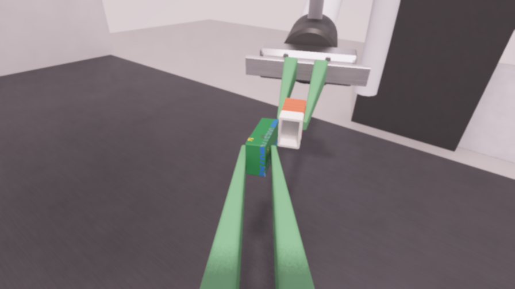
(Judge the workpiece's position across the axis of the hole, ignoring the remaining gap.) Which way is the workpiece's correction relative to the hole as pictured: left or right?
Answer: Right
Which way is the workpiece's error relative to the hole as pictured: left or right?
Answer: Left
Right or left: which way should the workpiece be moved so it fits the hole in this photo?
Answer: right
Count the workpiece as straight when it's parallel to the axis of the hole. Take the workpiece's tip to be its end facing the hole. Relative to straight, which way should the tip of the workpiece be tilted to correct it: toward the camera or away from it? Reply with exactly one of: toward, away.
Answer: toward
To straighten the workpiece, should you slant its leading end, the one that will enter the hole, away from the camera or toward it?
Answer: toward
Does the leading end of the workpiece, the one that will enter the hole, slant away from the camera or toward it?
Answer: away
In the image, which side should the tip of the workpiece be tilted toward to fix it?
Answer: Left
